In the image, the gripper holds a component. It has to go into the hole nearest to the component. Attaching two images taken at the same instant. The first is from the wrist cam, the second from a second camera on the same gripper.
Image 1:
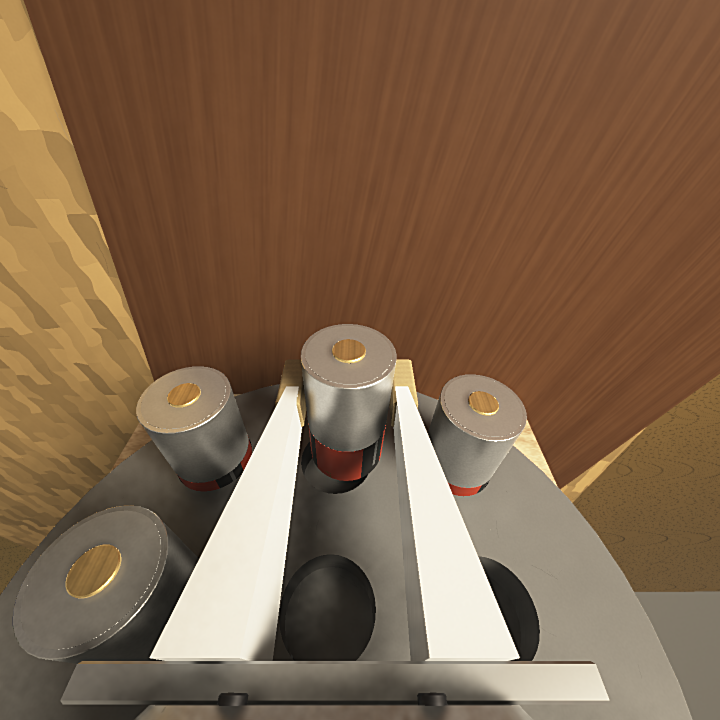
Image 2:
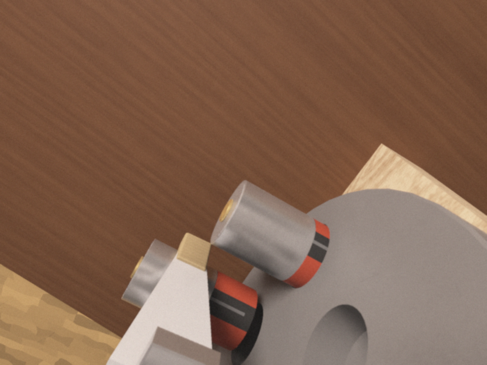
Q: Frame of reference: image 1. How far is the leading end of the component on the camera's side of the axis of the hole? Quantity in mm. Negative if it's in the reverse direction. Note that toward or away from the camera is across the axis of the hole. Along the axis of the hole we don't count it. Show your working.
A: Image 1: tip at [346, 447], hole at [336, 459]
Image 2: tip at [242, 319], hole at [246, 333]
Let g be the gap along the axis, d the offset away from image 1's camera, and s the offset to the right in image 1
s ≈ 4.7 mm
In image 1 it looks 5.0 mm out along the axis: 0.49 g + 0.87 d - 0.03 s = 5.0
In image 2 it looks 5.1 mm out along the axis: 0.94 g + 0.26 d - 0.21 s = 5.1
Solving: g = 5.7 mm, d = 2.7 mm
=> -2.7
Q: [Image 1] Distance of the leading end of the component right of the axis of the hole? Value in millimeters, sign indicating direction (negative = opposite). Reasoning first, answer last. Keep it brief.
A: Tip at [346, 447], hole at [336, 459]
Gap along the axis ≈ 5.8 mm
Pushed straight in, it lands at [346, 454]
Its miss has a component of 9.7 px right
Scale that way ≈ 2.08 px/mm
Offset = 9.7 / 2.08 = 4.7 mm
=> 4.7
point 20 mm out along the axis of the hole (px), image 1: [336, 435]
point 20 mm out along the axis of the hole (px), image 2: [214, 317]
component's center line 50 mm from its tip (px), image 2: [157, 277]
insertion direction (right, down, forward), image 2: [0.86, 0.49, 0.15]
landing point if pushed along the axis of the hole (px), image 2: [251, 323]
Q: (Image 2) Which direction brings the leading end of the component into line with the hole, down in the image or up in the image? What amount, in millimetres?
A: down, 5.3 mm
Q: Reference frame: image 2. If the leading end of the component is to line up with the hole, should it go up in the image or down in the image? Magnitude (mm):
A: down, 5.3 mm
